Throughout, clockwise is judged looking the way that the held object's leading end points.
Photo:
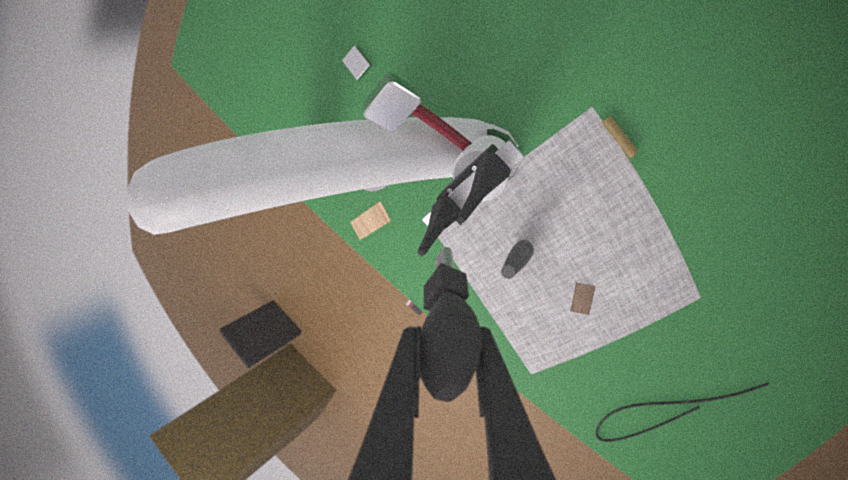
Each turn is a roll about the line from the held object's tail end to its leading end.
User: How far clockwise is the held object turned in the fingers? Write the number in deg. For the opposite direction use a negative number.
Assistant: +28

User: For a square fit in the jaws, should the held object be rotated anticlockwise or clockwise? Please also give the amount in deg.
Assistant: Anticlockwise, 28°

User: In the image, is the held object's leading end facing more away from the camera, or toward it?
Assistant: Away
